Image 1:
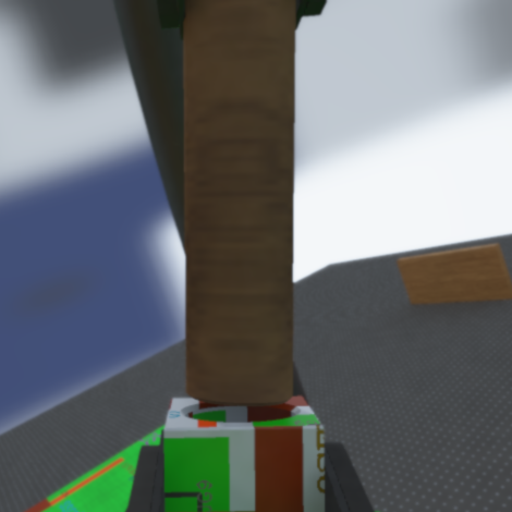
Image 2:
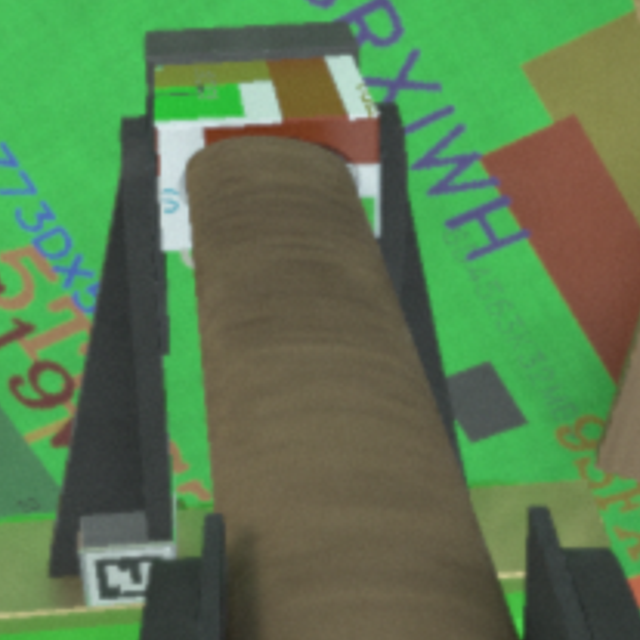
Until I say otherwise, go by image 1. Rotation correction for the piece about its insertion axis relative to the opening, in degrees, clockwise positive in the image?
-9

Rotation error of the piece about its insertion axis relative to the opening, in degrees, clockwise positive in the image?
+9

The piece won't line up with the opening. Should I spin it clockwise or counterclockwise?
Spin it 9° counterclockwise.

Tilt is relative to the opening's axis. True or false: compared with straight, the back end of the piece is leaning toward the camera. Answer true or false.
true

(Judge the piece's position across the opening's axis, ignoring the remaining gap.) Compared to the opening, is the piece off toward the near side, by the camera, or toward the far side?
Toward the far side, 2.5 mm.
